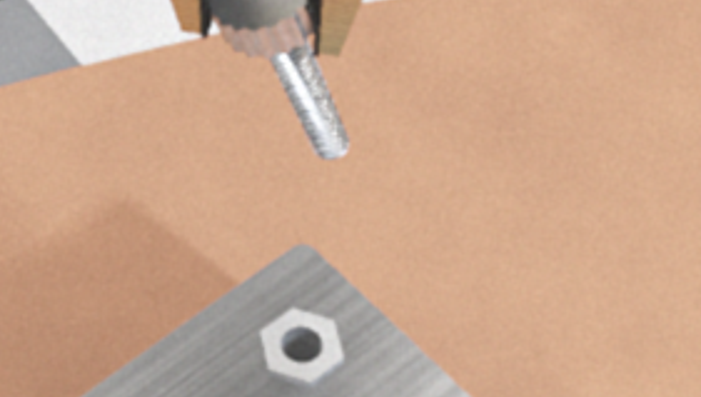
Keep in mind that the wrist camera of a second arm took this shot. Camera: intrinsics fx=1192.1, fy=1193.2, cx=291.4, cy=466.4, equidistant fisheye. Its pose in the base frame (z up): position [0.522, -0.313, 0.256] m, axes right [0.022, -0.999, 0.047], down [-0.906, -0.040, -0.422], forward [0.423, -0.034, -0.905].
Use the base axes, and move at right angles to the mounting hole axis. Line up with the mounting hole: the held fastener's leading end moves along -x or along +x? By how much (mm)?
12 mm -x
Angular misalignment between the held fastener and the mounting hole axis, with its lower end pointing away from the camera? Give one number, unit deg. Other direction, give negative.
8
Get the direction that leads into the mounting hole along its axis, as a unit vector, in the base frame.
[0.00, 0.00, -1.00]
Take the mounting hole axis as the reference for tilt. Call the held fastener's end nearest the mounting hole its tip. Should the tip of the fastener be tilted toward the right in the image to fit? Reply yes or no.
no
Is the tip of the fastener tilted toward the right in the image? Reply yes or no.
yes
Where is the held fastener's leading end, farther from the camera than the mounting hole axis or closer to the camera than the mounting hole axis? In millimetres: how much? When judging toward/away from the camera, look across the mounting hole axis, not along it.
13 mm farther
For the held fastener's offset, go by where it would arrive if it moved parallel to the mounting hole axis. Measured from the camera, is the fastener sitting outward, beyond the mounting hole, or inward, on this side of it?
Outward
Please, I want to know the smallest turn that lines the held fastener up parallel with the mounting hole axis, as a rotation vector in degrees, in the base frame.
[18, 7, 0]
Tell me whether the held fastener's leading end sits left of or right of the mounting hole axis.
right
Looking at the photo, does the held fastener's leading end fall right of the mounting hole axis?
yes
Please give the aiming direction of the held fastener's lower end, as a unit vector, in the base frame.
[0.11, -0.31, -0.94]
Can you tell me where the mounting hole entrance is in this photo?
(301, 344)
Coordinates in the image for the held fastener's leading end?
(331, 145)
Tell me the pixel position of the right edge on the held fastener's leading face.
(349, 144)
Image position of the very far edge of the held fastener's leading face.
(332, 129)
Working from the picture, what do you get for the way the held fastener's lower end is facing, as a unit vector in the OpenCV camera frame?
[0.27, 0.31, 0.91]
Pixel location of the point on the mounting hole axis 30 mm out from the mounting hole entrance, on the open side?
(312, 245)
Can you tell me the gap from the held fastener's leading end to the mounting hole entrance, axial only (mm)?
40
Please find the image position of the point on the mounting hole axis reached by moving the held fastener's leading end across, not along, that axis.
(316, 207)
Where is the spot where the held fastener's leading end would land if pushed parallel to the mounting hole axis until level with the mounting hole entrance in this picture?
(315, 286)
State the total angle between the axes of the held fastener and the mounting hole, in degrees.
19
